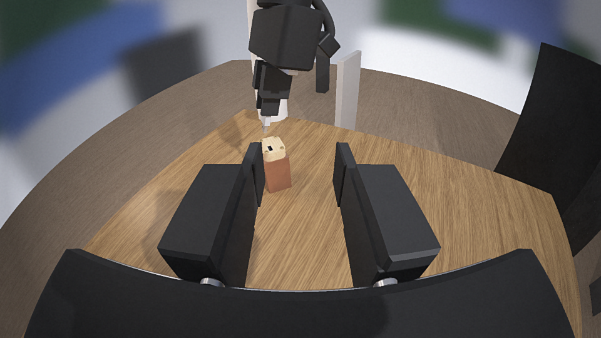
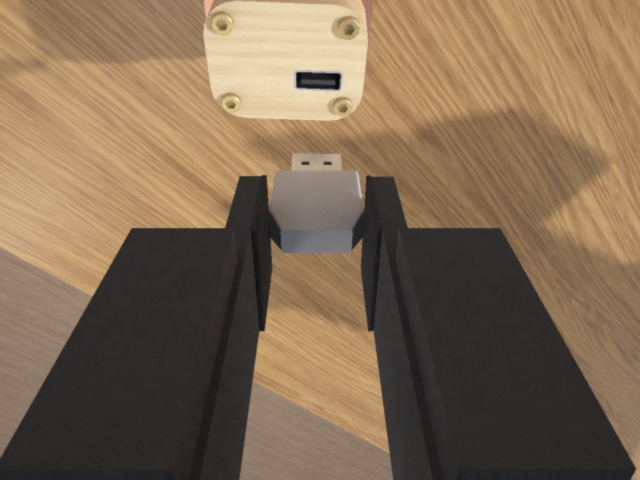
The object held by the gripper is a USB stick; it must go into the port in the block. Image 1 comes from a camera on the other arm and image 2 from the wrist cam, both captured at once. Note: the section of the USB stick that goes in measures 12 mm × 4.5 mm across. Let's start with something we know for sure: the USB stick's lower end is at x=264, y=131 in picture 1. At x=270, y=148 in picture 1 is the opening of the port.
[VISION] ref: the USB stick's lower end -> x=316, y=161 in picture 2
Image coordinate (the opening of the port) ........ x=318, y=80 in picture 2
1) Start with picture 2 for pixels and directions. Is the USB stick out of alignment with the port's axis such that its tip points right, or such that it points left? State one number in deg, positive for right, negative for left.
-1
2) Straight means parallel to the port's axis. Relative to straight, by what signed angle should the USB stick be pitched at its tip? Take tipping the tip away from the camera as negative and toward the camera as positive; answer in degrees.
+14°
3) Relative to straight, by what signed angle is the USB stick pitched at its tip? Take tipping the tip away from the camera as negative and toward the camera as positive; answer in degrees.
-14°
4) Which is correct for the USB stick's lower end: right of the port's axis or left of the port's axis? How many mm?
Right, 0.2 mm
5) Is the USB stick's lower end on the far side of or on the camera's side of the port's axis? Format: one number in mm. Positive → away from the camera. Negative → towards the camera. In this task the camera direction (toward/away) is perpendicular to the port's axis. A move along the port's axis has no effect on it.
4.7
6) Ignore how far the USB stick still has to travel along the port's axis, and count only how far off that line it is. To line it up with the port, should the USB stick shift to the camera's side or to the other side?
the camera's side
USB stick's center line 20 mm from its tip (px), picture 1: x=265, y=117
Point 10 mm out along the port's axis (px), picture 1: x=269, y=142
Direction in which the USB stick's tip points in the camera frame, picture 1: [-0.19, 0.80, 0.58]
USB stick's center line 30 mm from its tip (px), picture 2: x=316, y=225
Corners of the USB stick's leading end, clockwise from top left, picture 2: x=292, y=153, x=340, y=153, x=340, y=169, x=292, y=169
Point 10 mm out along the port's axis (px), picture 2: x=317, y=100
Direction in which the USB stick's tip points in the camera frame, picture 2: [-0.01, -0.56, 0.83]
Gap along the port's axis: 30.5 mm
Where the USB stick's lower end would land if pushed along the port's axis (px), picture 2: x=318, y=95
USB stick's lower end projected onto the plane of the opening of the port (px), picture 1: x=267, y=149
